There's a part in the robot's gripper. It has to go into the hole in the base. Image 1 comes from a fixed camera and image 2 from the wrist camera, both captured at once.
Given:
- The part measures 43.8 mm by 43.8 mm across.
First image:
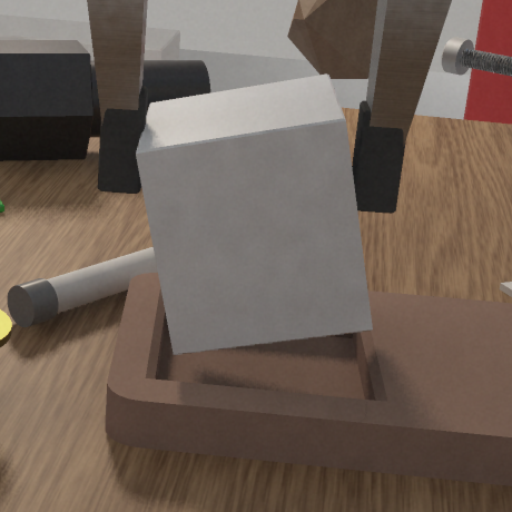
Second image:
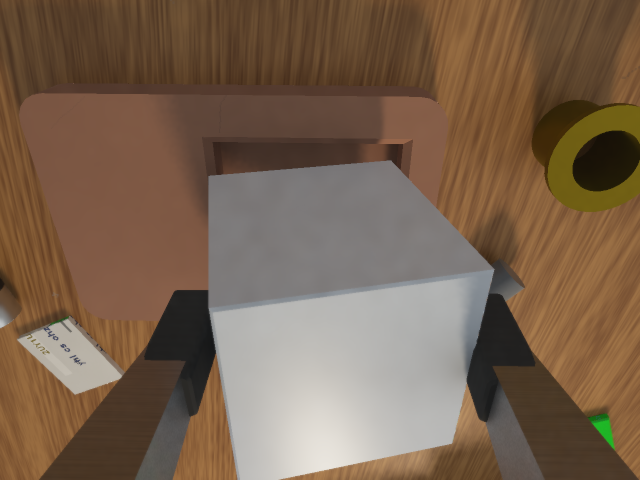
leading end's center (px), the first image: [268, 304]
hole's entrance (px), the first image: [263, 337]
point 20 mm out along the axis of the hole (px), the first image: [271, 260]
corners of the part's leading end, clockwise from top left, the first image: [183, 282], [351, 259], [370, 330], [175, 355]
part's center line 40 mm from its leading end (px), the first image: [243, 144]
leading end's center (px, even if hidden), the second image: [304, 245]
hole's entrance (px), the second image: [307, 229]
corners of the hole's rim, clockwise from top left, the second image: [210, 144], [404, 146], [388, 300], [229, 297]
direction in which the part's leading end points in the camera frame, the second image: [-0.21, -0.50, 0.84]
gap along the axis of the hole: 9.0 mm
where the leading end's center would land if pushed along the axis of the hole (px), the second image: [306, 228]
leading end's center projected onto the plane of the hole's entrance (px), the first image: [265, 338]

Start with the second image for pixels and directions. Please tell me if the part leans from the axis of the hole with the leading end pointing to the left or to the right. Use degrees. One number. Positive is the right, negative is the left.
-14

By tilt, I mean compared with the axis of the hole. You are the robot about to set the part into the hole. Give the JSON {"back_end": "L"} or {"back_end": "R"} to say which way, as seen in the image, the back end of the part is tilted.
{"back_end": "R"}

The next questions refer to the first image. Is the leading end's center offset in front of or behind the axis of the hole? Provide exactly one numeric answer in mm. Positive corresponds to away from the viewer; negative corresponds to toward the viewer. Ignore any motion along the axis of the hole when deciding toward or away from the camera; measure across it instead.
-0.4
